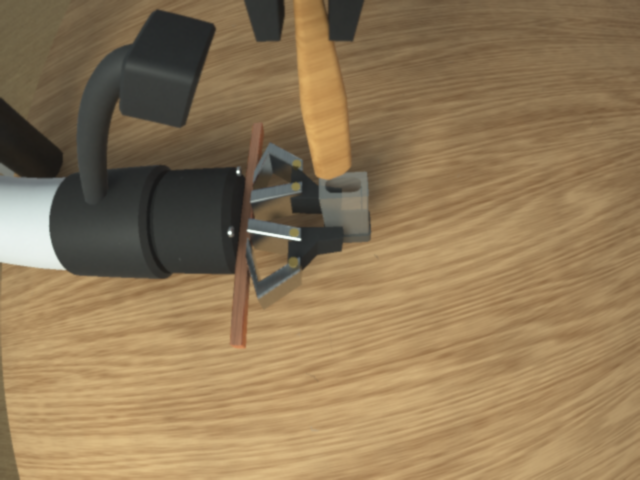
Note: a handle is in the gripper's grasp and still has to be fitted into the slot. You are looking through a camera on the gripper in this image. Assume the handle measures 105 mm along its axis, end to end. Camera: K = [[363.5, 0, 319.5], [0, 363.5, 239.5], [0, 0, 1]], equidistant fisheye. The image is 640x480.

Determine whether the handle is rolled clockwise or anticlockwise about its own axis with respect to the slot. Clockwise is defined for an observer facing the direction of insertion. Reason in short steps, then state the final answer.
Across its leading end, its midline runs from (323, 177) to (344, 169)
Matched to the slot, that would run from (322, 174) to (345, 172)
So it's rolled about 21° anticlockwise
=> anticlockwise
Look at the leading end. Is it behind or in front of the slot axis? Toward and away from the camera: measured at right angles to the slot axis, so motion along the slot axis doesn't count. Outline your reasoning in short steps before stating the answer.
Leading end at (334, 173), slot at (343, 185)
Gap along the axis ≈ 14.8 mm
Pushed straight in, it lands at (336, 193)
Its miss has a component of 7.3 px toward the viewer
Scale that way ≈ 1.89 px/mm
Offset = 7.3 / 1.89 = 3.9 mm
=> in front
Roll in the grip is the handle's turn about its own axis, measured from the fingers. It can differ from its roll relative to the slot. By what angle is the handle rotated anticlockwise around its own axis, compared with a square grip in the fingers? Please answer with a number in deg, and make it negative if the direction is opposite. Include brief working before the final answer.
Across its leading end, its midline runs from (323, 177) to (344, 169)
Square in the fingers, that would run from (322, 174) to (345, 172)
So it's rolled about 21° anticlockwise
=> 21
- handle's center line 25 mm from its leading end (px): (328, 131)
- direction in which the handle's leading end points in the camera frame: [0.11, 0.43, 0.90]
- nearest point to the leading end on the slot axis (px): (341, 164)
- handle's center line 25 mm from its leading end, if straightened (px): (328, 131)
